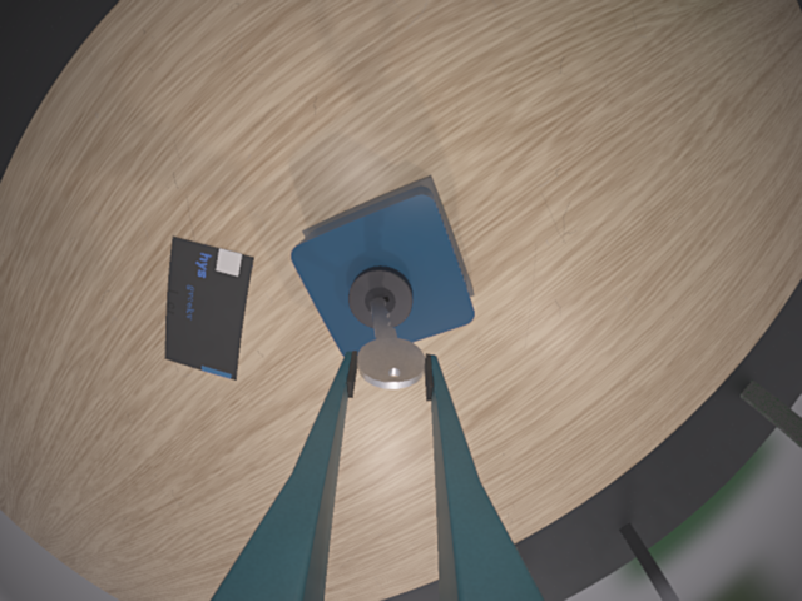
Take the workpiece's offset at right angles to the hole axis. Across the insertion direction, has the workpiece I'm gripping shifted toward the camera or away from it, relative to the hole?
It has shifted toward the camera.
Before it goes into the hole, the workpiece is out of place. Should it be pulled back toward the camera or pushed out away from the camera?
Pushed out
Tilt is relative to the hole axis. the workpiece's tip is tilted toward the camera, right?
yes
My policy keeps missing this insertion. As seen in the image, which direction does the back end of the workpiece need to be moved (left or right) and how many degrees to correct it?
Left, 13 degrees
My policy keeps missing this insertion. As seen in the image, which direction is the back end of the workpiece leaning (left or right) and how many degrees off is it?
Right, 13 degrees
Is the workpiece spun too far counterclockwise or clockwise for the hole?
Clockwise
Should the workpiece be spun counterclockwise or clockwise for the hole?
Counterclockwise
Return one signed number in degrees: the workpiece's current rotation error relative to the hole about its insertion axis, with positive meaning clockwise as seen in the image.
25
